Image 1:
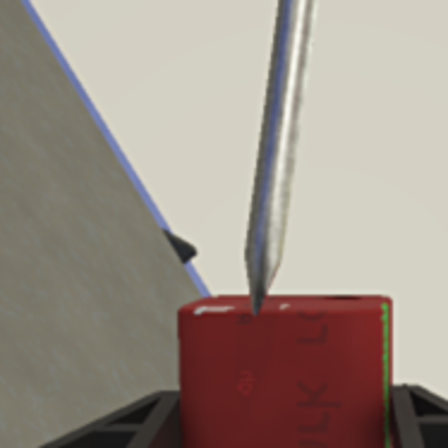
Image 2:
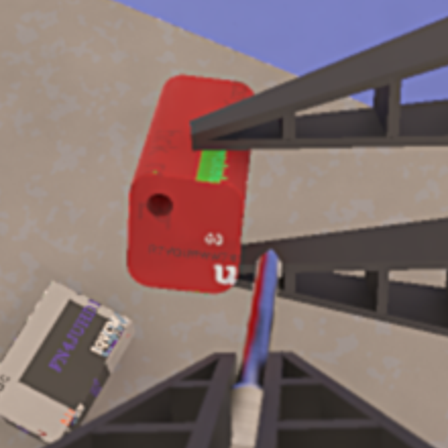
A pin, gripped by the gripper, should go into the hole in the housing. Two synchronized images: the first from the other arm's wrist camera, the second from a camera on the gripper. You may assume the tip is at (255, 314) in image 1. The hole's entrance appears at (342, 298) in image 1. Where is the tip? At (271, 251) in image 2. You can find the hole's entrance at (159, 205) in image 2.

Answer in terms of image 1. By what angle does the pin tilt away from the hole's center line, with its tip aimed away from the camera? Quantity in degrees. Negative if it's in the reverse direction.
-1.1

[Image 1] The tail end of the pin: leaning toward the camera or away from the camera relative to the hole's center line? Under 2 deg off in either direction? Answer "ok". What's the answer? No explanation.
ok

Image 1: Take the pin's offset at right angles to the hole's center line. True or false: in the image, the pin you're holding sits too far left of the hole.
True

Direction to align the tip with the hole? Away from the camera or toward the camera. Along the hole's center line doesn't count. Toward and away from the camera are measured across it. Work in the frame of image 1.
away

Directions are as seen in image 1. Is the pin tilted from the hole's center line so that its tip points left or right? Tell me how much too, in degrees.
8.8 deg left
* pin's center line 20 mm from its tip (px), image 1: (275, 167)
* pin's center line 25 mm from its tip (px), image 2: (264, 298)
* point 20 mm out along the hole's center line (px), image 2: (147, 252)
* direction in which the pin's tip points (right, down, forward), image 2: [0.06, -0.42, 0.90]
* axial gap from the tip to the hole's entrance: 0.2 mm
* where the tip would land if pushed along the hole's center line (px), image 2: (271, 250)
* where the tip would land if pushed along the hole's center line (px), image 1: (255, 315)

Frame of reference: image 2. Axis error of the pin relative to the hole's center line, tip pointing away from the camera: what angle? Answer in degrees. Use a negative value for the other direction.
8.3
